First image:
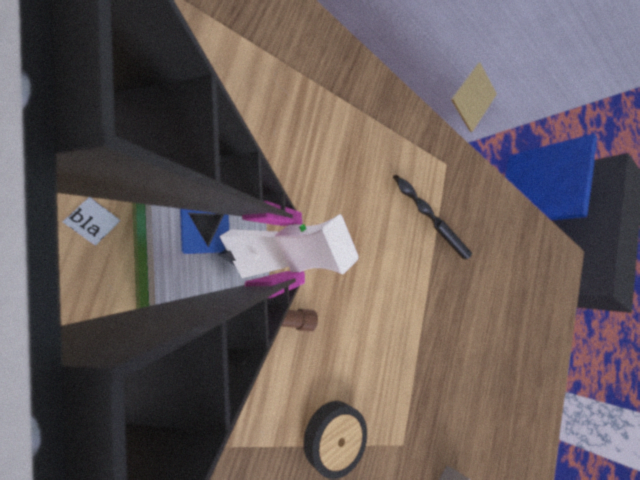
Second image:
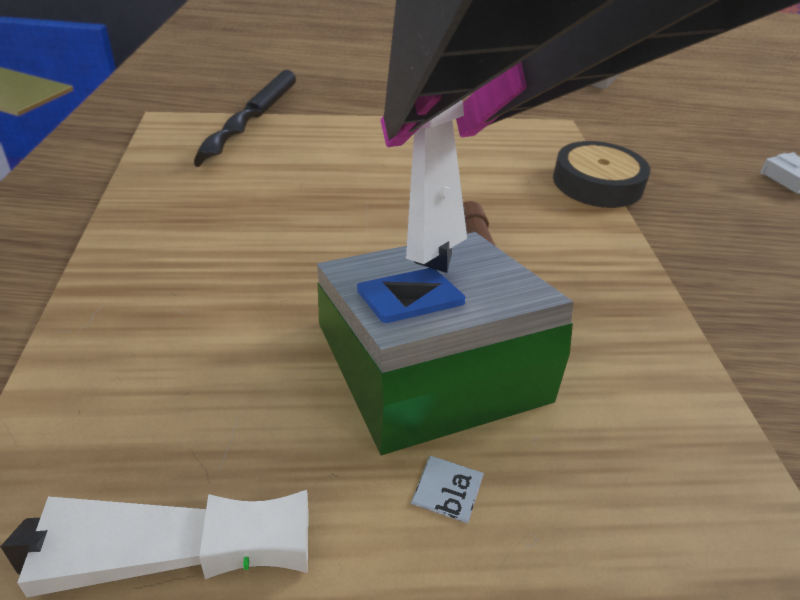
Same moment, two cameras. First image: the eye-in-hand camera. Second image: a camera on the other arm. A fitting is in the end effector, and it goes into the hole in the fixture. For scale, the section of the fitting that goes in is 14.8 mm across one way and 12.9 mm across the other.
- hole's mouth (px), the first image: [207, 224]
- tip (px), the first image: [230, 254]
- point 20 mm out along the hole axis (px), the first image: [227, 220]
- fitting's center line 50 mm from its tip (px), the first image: [291, 248]
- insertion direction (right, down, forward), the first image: [-0.70, 0.06, 0.71]
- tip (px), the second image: [437, 264]
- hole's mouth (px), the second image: [409, 290]
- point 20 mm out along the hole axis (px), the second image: [408, 234]
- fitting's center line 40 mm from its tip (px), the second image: [434, 153]
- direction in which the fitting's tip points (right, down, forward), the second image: [0.05, 0.88, 0.48]
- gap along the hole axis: 1 mm
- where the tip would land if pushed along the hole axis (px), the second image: [437, 267]
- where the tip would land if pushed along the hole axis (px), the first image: [229, 254]
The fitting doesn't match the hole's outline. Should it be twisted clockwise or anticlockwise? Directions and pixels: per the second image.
clockwise
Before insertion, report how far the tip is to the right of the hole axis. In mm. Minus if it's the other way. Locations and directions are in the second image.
10
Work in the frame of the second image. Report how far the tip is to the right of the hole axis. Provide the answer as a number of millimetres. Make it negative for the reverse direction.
10
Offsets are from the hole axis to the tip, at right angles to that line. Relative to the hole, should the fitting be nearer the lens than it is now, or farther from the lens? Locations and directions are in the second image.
Nearer
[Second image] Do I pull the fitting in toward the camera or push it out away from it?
Pull it in toward the camera, 18 mm.
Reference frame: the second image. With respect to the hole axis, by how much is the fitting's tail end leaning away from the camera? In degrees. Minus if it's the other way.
-1
